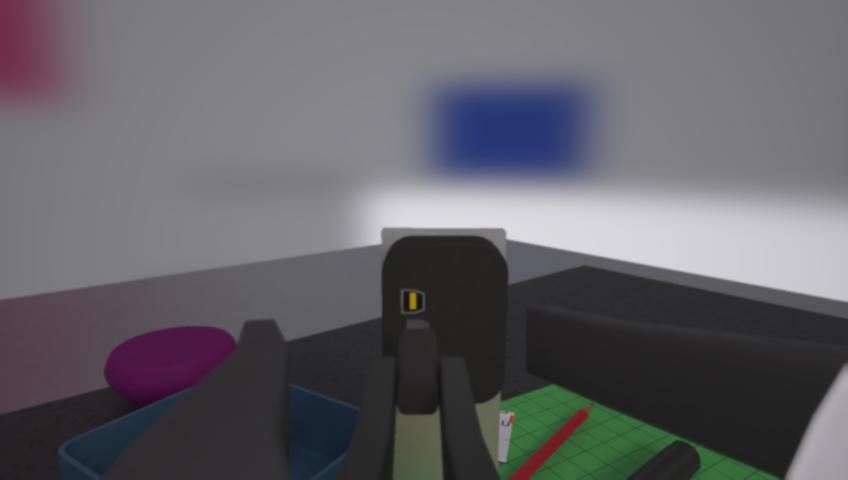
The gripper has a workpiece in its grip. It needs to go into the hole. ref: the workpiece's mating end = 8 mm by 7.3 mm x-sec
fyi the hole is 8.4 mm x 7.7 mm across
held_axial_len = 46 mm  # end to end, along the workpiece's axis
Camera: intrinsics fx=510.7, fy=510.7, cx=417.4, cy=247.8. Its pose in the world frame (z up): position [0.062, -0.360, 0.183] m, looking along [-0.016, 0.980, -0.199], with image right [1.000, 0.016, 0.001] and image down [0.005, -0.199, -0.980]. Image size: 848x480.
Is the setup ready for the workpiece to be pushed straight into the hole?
Not yet. Shift the workpiece 2.5 mm left and 2.4 mm toward the camera. Then push it straight in.

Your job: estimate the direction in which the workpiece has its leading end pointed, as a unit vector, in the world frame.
[-0.02, 1.00, 0.02]

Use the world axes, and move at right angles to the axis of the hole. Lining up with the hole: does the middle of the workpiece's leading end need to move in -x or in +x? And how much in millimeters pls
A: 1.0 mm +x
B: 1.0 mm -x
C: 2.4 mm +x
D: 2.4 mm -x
D

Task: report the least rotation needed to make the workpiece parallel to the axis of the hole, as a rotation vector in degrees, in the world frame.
[-1, 0, -1]

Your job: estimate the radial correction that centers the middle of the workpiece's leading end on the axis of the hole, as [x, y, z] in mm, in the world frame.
[-2.4, 0.0, 2.6]
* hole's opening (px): (412, 301)
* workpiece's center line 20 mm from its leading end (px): (417, 354)
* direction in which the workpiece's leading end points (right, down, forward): [0.00, -0.21, 0.98]
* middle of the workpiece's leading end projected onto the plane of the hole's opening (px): (418, 308)
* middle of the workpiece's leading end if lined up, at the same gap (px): (411, 323)
